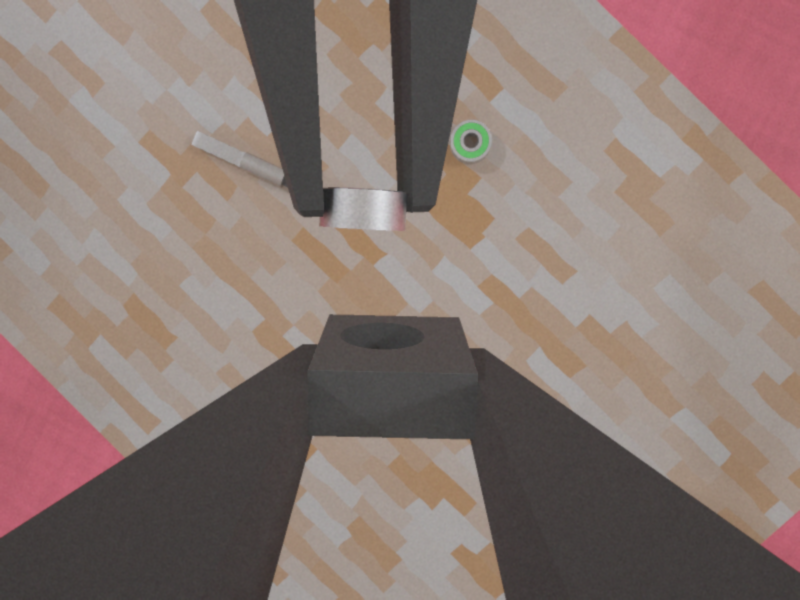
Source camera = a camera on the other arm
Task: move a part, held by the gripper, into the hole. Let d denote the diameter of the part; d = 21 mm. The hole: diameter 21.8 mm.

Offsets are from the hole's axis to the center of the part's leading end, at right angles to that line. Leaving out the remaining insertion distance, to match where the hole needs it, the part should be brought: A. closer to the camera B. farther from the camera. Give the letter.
B

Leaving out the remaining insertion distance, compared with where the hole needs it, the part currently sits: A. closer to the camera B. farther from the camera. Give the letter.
A

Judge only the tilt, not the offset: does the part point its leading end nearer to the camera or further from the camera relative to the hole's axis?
Nearer

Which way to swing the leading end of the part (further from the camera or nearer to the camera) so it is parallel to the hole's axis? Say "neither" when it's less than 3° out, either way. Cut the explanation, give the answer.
Further

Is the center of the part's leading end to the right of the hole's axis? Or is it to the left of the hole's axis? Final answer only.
Left
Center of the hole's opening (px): [382, 335]
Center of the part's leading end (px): [362, 228]
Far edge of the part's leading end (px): [362, 228]
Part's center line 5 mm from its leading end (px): [363, 207]
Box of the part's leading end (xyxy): [319, 226, 405, 230]
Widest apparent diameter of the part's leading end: 86 px
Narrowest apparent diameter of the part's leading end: 1 px
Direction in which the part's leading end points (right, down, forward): [-0.05, 0.99, 0.12]
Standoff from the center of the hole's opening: 27.9 mm
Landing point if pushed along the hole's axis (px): [361, 337]
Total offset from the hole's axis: 5.8 mm
